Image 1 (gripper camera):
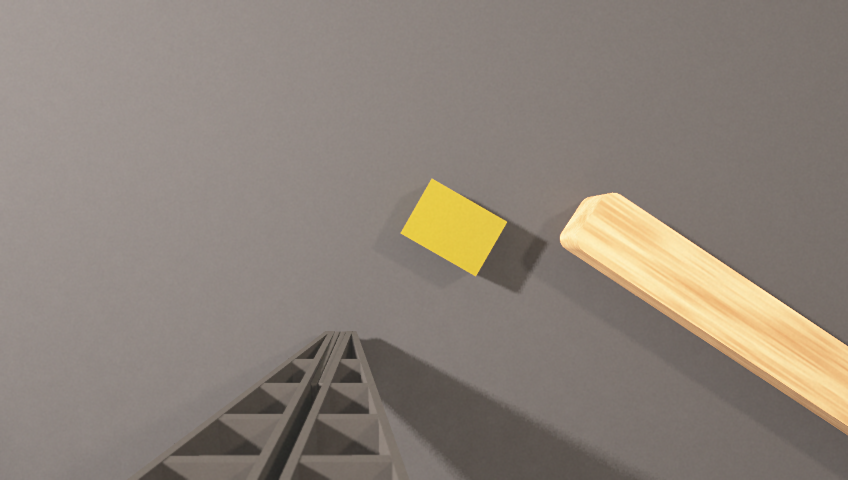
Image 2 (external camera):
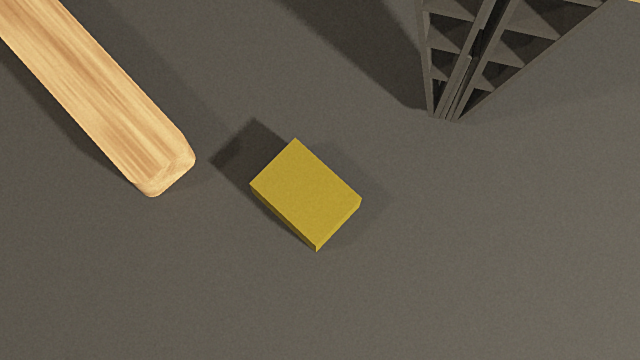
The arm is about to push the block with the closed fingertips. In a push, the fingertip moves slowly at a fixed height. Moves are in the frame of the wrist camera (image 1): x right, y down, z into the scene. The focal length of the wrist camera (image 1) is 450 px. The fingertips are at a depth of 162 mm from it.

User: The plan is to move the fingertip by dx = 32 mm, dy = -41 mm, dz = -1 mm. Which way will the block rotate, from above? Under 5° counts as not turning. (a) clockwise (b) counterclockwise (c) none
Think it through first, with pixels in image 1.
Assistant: The push goes from (341, 345) to (430, 232).
In image 1, it goes mostly up.
The center of mass is at (452, 227).
The push's line passes left of the center of mass.
Pushing up, left of the center of mass, turns it clockwise.
Answer: a
